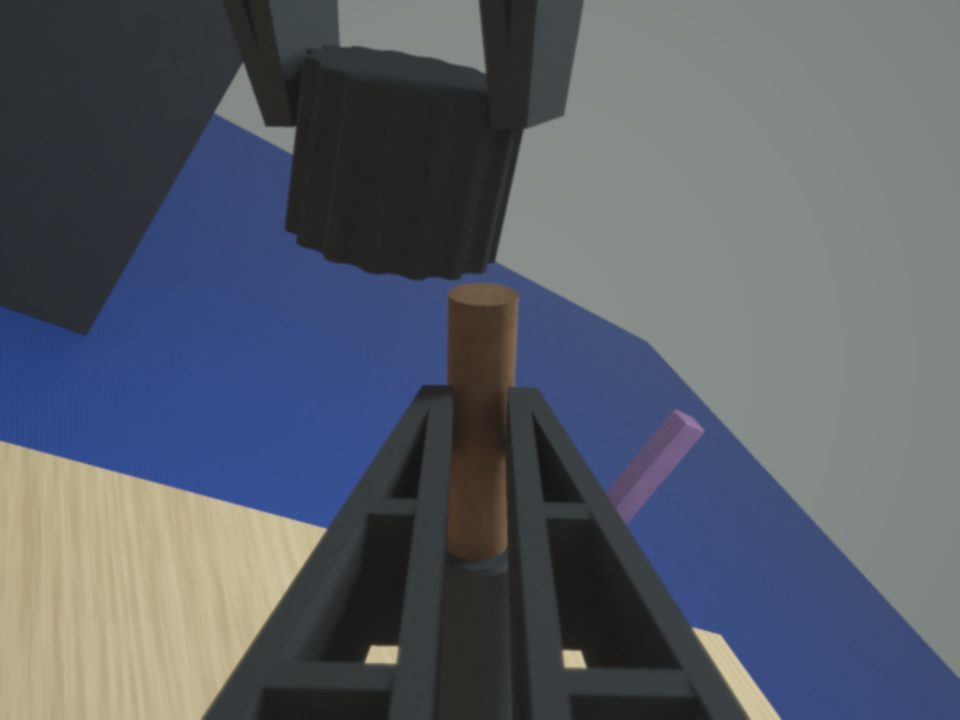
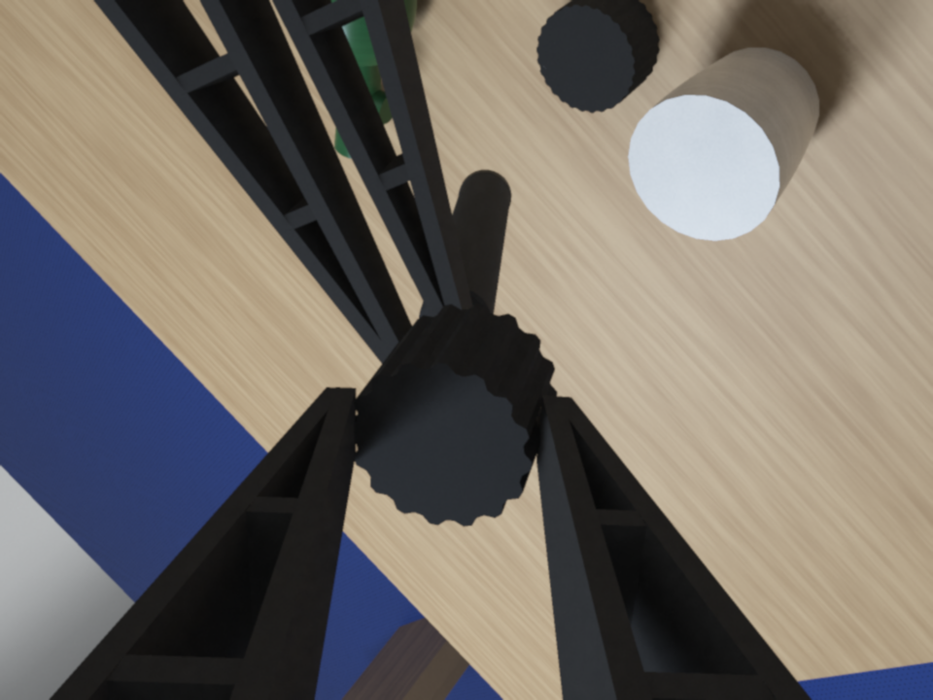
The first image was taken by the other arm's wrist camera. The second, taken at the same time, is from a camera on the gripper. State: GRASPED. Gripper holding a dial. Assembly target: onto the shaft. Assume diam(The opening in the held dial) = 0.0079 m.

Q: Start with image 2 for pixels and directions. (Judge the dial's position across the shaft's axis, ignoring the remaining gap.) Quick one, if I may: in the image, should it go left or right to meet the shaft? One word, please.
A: left
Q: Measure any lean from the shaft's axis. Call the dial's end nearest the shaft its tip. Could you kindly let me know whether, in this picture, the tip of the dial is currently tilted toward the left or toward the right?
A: The tip is tilted toward the right.
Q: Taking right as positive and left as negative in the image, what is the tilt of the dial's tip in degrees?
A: 10°
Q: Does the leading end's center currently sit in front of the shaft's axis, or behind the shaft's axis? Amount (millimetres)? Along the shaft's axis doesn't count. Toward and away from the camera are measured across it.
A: In front, 10 mm
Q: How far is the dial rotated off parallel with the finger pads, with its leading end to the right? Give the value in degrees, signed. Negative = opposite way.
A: 15
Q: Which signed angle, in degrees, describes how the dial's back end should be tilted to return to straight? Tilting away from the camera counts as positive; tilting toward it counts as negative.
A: -3°
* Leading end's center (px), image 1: (391, 238)
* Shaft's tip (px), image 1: (483, 294)
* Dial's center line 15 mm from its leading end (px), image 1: (417, 86)
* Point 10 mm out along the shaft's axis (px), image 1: (486, 202)
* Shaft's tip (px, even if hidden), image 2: (433, 413)
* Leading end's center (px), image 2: (474, 380)
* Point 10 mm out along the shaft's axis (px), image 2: (424, 451)
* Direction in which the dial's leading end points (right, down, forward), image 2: [0.25, -0.43, 0.87]
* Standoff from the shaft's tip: 7 mm
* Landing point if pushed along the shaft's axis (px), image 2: (478, 355)
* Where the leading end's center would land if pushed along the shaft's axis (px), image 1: (392, 309)
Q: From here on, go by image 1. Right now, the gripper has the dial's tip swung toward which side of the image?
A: Left
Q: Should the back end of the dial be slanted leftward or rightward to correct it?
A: It should be slanted leftward.
